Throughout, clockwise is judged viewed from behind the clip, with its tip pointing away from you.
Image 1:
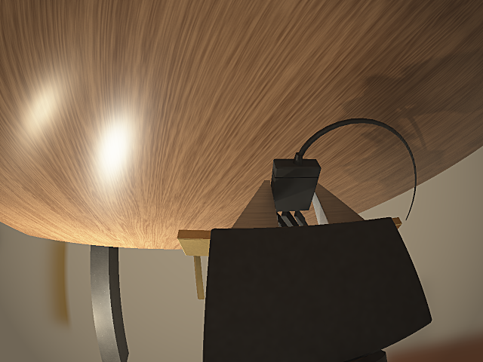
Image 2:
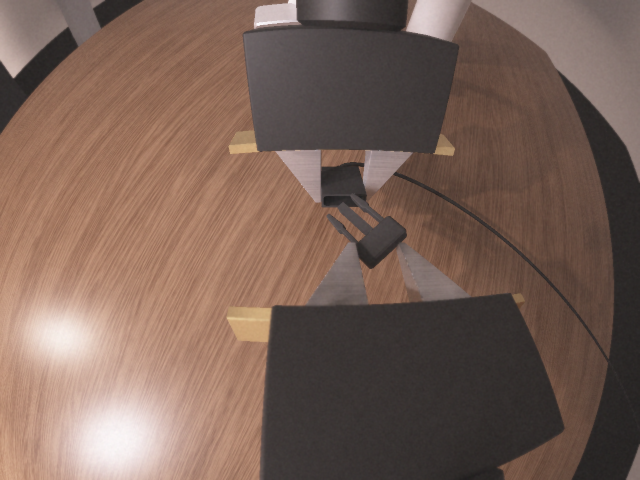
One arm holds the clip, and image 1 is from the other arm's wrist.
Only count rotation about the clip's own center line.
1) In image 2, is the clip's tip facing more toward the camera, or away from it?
away
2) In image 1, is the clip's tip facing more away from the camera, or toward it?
toward
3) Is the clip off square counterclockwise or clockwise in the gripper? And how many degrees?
counterclockwise, 27.3 deg
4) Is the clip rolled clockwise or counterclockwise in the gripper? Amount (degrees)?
counterclockwise, 27.3 deg
